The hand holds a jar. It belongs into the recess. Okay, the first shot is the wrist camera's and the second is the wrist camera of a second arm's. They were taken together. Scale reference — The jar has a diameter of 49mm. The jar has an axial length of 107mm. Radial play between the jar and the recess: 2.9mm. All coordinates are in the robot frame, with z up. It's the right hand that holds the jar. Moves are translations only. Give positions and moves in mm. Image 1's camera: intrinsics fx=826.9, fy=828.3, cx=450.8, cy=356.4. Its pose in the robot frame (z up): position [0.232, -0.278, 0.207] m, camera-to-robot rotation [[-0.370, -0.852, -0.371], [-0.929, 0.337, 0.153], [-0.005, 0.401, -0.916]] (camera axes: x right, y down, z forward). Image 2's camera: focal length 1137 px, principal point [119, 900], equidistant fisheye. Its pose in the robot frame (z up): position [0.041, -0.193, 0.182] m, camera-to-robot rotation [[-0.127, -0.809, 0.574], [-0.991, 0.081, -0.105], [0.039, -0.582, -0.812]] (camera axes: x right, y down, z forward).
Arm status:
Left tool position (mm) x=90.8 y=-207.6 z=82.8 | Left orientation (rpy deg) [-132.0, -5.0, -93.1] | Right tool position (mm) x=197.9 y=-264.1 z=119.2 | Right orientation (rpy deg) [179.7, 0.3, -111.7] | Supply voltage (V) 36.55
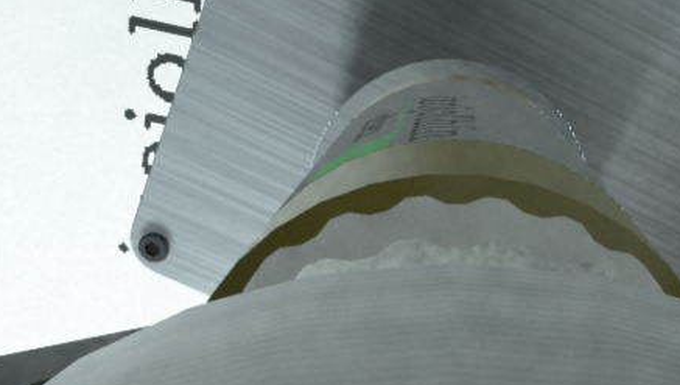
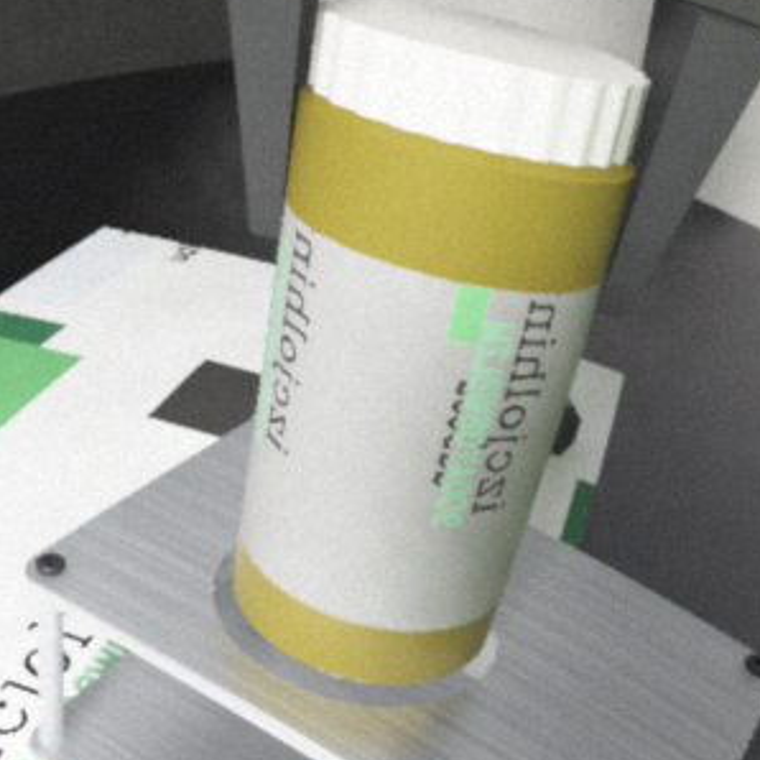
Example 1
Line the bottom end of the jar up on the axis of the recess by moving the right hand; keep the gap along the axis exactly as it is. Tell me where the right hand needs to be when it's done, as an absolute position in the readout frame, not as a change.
x=197.6 y=-263.4 z=119.2
